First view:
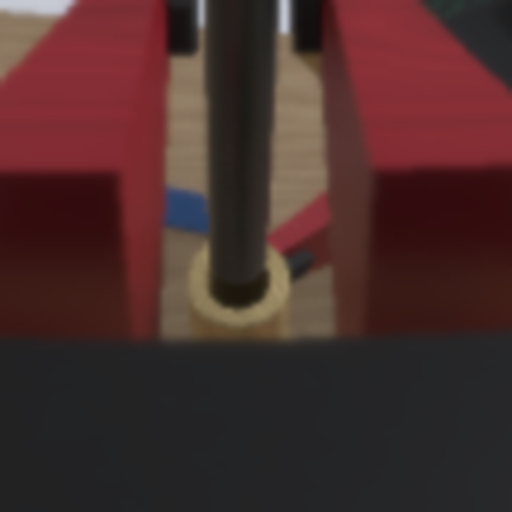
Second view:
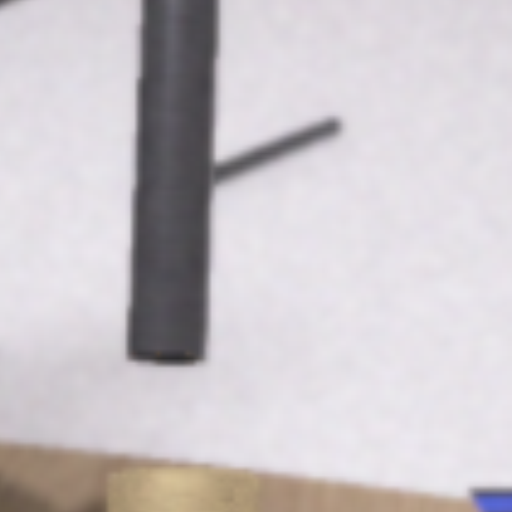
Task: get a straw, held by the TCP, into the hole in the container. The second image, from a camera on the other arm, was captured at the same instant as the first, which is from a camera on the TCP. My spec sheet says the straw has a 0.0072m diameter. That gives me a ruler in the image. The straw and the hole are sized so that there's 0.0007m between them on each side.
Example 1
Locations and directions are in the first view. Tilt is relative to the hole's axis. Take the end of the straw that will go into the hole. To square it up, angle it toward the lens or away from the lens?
Away from the lens
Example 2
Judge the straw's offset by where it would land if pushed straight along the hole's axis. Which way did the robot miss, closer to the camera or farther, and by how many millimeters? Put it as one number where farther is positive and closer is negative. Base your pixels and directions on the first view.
-1.9 mm
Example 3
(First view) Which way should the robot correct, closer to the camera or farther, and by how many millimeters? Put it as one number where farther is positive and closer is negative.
+1.9 mm
